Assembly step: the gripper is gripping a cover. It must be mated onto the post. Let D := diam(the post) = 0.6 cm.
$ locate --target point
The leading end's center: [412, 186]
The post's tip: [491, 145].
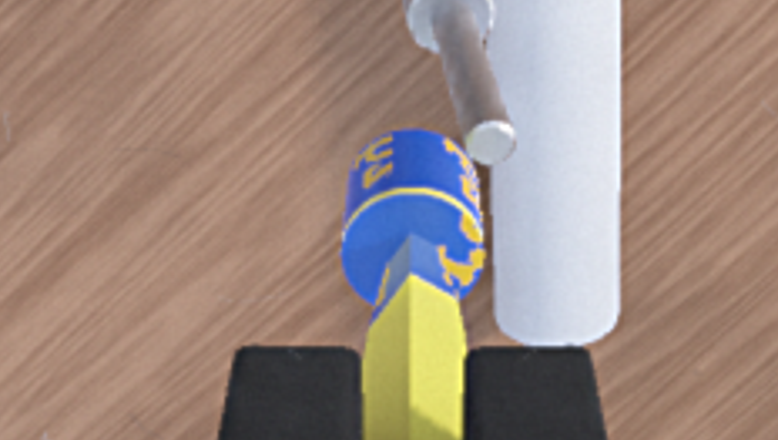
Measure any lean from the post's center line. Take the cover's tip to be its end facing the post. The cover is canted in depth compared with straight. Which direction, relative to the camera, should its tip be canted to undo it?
Toward the camera
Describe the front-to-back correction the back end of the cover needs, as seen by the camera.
Leaning away from the camera
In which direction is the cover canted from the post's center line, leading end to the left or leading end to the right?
right
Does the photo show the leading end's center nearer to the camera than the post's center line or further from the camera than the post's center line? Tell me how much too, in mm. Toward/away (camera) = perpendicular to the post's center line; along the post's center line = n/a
further, 1.8 mm
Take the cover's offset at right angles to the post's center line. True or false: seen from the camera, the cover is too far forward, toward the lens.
False
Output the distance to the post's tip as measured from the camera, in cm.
16.3 cm
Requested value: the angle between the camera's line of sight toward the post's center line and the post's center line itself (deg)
33°
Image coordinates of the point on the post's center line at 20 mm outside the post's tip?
[522, 246]
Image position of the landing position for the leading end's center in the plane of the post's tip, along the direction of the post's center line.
[410, 179]
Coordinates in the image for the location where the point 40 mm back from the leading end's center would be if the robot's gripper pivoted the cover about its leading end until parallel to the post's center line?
[462, 423]
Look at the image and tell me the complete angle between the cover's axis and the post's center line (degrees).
9°
